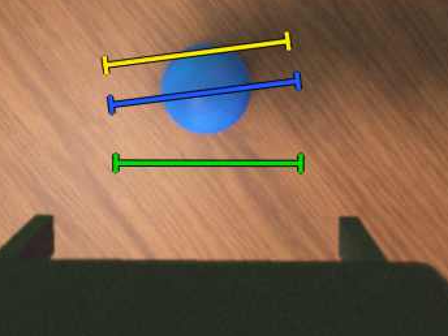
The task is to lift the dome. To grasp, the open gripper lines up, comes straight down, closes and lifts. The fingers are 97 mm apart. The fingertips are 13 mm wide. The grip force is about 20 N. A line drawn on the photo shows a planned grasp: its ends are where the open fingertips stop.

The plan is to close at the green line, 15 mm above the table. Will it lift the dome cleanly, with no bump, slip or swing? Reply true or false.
false
